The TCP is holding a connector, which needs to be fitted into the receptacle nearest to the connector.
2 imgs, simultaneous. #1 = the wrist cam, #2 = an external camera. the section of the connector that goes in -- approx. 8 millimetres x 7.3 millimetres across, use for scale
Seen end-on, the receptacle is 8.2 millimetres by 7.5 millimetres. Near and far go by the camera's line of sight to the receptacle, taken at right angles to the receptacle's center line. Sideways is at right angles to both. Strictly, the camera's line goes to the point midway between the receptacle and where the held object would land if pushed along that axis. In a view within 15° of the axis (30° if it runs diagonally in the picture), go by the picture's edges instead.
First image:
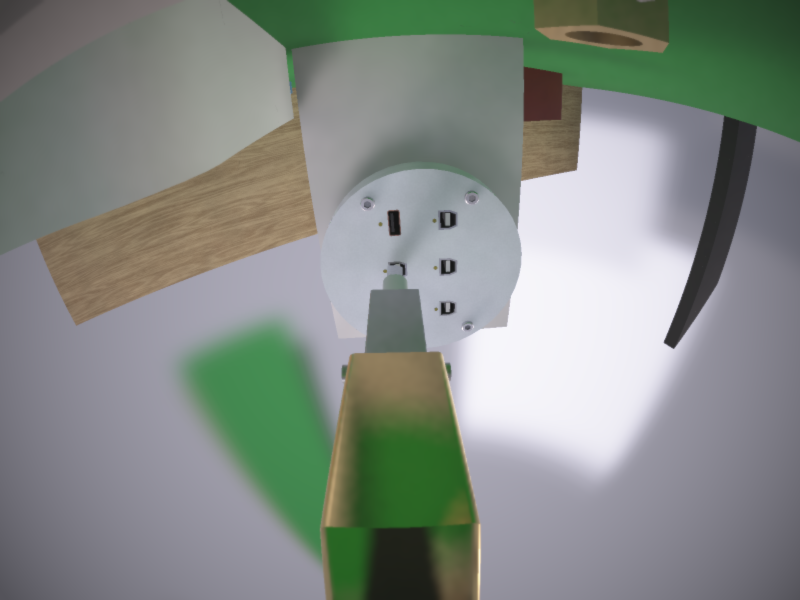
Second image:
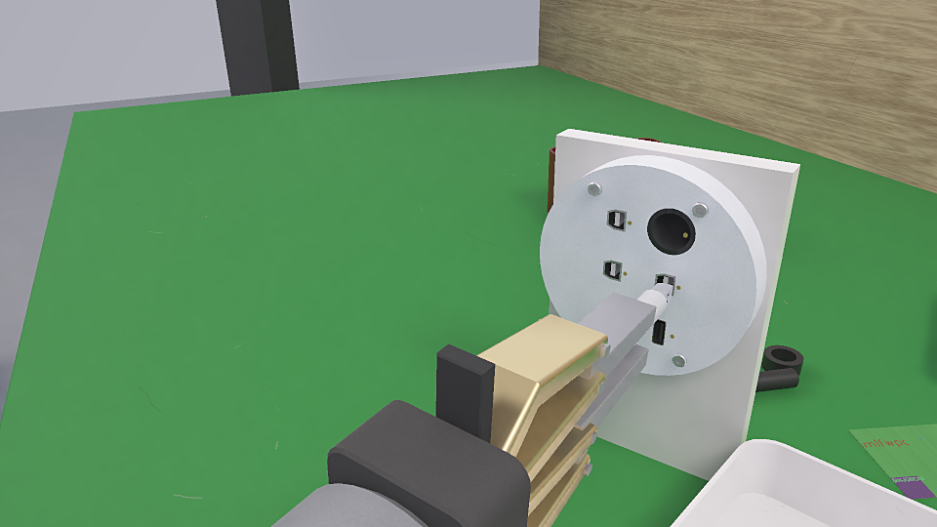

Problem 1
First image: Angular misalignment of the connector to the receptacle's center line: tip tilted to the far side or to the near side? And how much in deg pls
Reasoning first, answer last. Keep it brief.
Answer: If it were straight, the connector would be seen about 29° from end-on
It's seen about 29° from end-on
Its tail end leans 29 - 29 = 0°
Answer: 0 degrees
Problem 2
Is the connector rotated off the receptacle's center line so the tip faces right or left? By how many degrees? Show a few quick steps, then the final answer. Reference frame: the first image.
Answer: Tip at (394, 272)
10 mm back along its center line: (395, 282)
If it were straight, that would be at (395, 282)
The difference has a component of 0.0 px left
At about 2.11 px/mm, that's 0.0 / 2.11 = 0.0 mm
Its tail end leans asin(0.0 / 10) = 0° that way
Answer: 0 degrees
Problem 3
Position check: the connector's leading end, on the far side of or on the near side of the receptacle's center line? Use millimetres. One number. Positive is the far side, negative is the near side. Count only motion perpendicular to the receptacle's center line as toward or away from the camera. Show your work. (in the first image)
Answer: The first image: tip at (394, 272), receptacle at (397, 270)
The second image: tip at (664, 290), receptacle at (664, 283)
Let g be the gap along the axis, d the offset away from the first image's camera, and s the offset to the right in the first image
s ≈ -1.6 mm
In the first image it looks 0.9 mm out along the axis: 0.48 g + 0.88 d + 0.01 s = 0.9
In the second image it looks 2.5 mm out along the axis: 0.52 g - 0.75 d + 0.41 s = 2.5
Solving: g = 4.2 mm, d = -1.3 mm
Answer: -1.3
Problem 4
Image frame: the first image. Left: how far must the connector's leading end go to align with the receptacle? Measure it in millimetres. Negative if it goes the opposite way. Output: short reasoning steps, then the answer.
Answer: Tip at (394, 272), receptacle at (397, 270)
Gap along the axis ≈ 4.2 mm
Pushed straight in, it lands at (394, 268)
Its miss has a component of 3.1 px left
Scale that way ≈ 1.97 px/mm
Offset = 3.1 / 1.97 = 1.6 mm
Answer: -1.6
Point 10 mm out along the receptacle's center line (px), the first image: (398, 280)
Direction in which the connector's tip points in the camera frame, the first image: [-0.03, -0.55, 0.83]
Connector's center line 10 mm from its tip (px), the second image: (655, 299)
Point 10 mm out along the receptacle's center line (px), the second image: (656, 292)
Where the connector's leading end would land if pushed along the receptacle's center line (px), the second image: (667, 287)
